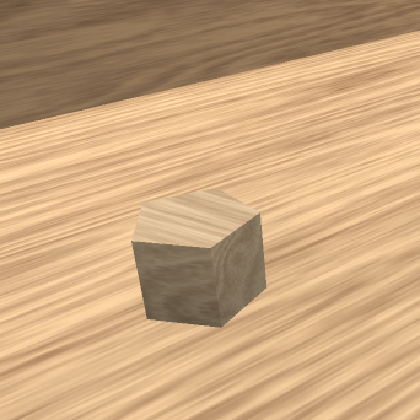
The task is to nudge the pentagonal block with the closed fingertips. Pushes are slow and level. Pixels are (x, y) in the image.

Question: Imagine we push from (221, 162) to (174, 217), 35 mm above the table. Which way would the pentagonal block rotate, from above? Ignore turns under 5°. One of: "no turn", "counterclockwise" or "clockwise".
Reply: counterclockwise
